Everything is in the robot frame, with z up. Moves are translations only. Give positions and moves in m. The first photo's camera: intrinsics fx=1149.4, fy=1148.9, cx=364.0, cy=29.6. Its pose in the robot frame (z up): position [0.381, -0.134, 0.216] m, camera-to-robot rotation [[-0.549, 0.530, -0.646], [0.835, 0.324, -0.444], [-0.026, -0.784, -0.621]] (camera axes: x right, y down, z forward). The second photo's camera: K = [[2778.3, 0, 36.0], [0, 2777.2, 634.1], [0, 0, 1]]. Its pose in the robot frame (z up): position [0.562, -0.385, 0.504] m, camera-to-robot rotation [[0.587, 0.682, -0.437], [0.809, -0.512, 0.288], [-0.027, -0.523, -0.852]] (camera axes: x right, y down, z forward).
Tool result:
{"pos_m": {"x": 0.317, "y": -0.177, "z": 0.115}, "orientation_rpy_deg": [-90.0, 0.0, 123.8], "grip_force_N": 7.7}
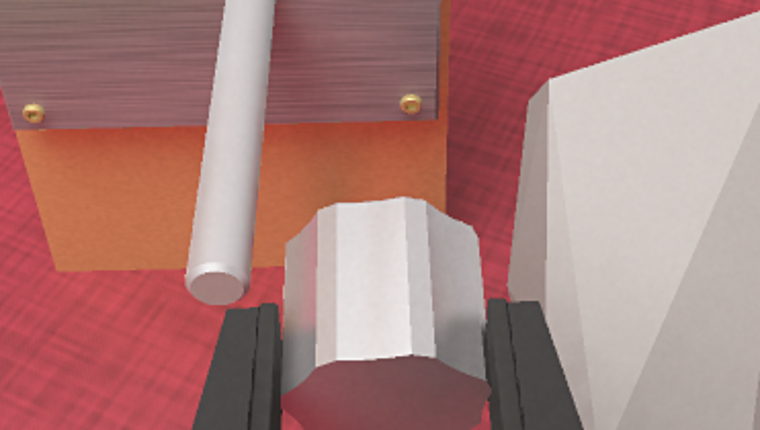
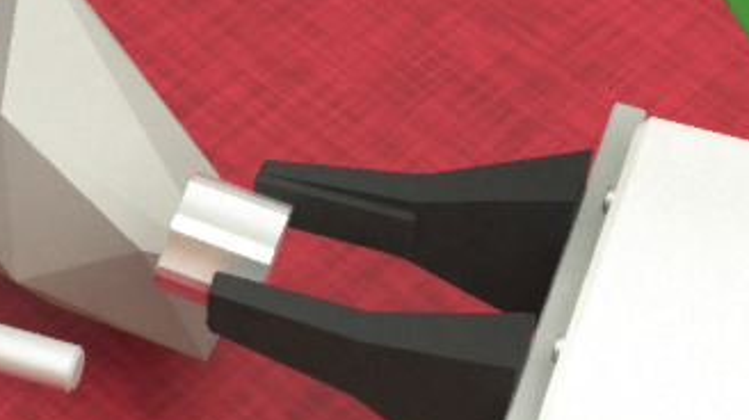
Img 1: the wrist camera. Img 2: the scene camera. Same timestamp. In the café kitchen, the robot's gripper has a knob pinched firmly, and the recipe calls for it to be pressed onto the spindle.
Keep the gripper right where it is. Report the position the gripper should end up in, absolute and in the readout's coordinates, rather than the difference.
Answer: {"x": 0.317, "y": -0.177, "z": 0.115}
